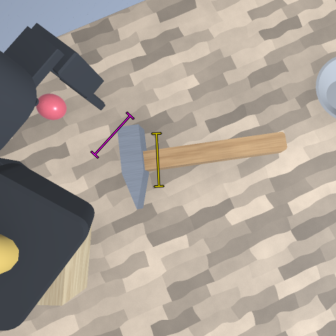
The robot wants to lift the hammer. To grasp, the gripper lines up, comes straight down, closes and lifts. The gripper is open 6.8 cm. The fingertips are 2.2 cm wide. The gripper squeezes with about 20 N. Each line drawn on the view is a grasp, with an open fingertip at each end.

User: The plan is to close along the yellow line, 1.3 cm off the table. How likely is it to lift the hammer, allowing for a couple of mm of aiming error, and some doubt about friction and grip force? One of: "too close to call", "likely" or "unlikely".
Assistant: likely
